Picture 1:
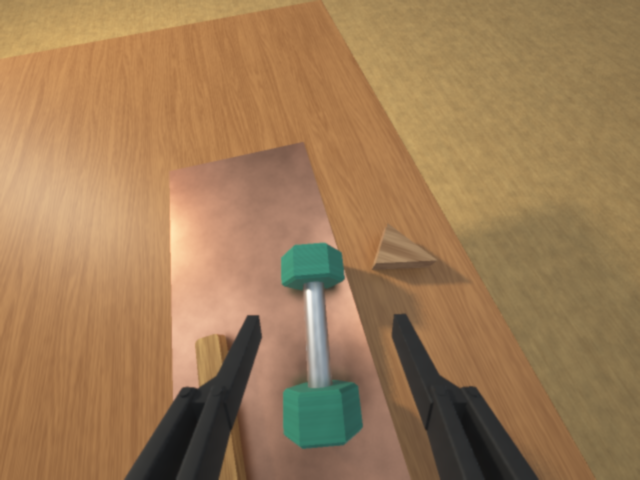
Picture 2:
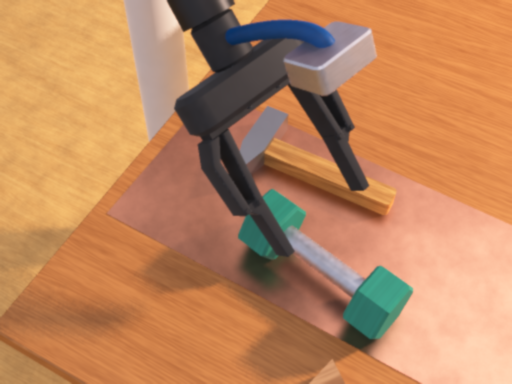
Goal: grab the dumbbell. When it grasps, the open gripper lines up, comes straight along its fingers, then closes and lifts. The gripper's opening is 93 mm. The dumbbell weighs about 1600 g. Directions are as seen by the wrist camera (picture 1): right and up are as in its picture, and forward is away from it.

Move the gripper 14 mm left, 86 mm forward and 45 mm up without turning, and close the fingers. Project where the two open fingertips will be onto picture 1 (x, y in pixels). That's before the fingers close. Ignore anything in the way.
(267, 255) and (354, 254)

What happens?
It slips out of the fingers as they lift.

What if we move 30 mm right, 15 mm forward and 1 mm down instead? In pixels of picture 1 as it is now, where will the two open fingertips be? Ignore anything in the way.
(304, 320) and (425, 319)

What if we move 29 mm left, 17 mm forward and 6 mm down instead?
(228, 326) and (347, 325)

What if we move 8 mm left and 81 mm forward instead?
(272, 298) and (361, 297)

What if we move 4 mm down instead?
(260, 332) and (392, 331)
